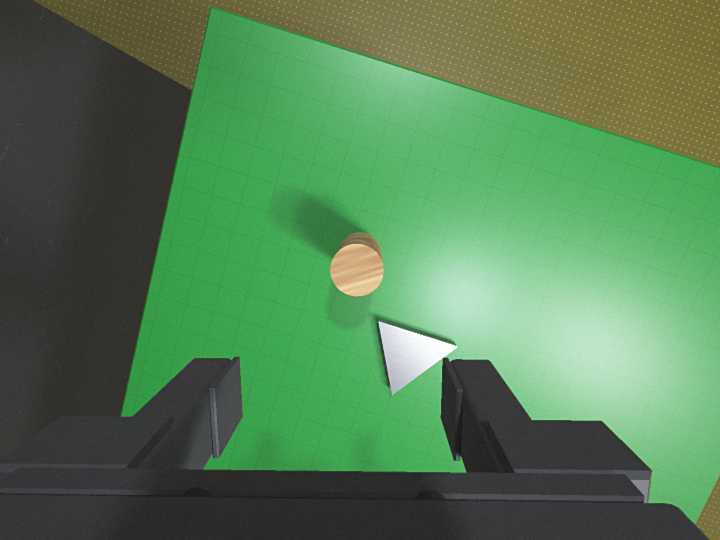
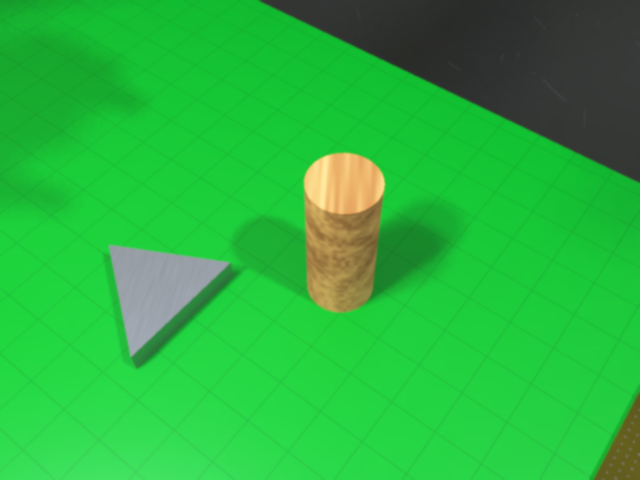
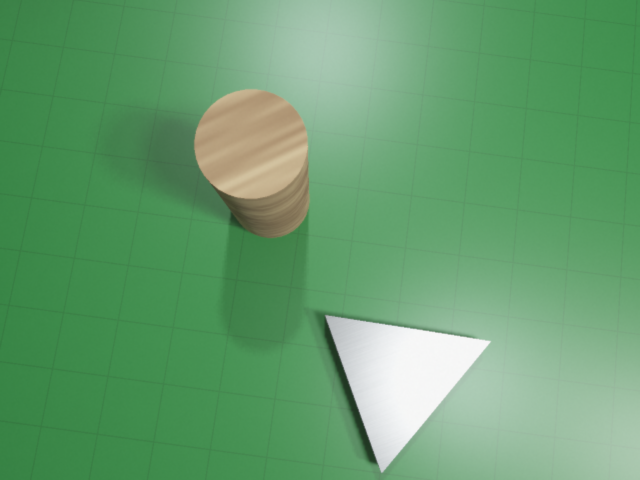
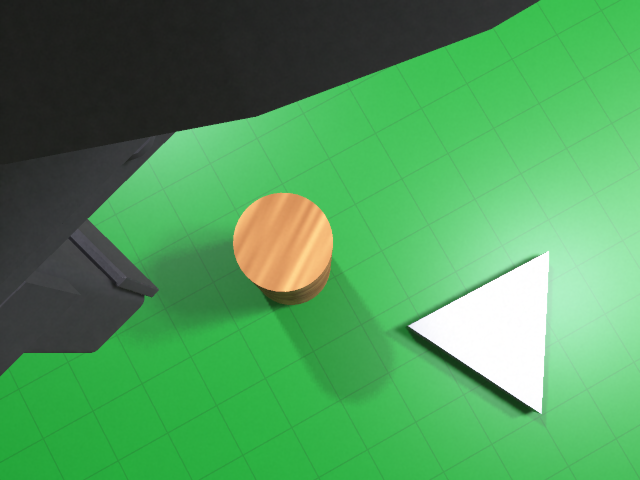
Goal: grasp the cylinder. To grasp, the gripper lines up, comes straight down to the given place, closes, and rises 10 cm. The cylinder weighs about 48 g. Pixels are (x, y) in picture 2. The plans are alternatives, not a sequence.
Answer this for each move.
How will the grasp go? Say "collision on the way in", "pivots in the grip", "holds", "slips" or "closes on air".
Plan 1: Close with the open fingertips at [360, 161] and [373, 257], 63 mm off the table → holds
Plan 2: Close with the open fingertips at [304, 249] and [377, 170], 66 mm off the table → holds
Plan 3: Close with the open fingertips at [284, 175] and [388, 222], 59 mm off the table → holds
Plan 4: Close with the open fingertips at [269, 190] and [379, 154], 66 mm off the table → slips
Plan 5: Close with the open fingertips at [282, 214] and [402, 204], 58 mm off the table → holds
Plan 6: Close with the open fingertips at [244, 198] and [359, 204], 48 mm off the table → collision on the way in
